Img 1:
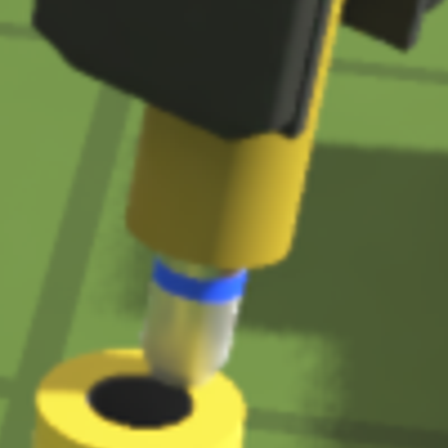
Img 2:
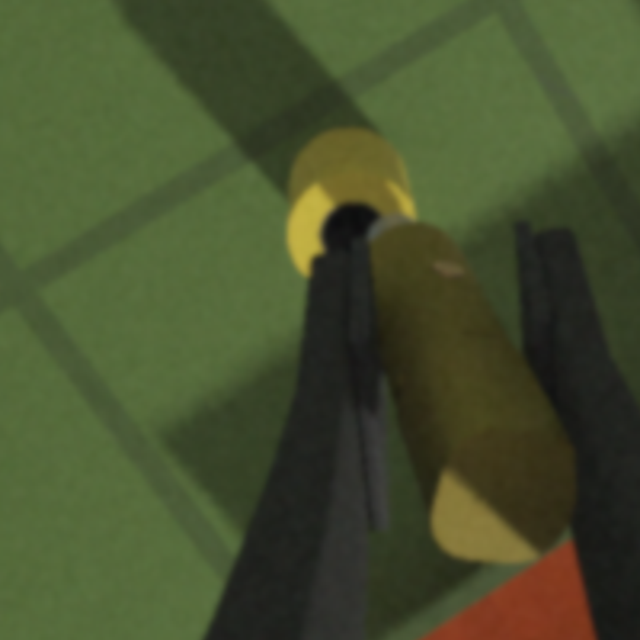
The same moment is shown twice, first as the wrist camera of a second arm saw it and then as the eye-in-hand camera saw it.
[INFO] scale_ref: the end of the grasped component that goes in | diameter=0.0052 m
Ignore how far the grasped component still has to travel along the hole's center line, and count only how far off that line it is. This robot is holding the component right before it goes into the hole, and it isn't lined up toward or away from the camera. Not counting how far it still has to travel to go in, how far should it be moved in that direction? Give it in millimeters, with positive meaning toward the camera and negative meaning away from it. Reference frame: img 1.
+3.0 mm

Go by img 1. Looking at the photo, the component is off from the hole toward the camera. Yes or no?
No

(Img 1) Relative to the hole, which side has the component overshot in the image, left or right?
Right

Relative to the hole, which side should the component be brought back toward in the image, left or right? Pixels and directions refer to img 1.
Left

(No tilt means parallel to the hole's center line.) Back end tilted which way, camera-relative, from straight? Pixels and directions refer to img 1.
Away from the camera.

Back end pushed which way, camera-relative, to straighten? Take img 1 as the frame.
Toward the camera.

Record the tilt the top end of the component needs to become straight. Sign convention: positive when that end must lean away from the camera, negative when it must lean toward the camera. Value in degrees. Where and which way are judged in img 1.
-4°

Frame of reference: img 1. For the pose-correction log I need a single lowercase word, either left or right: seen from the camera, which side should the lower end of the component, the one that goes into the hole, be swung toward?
right
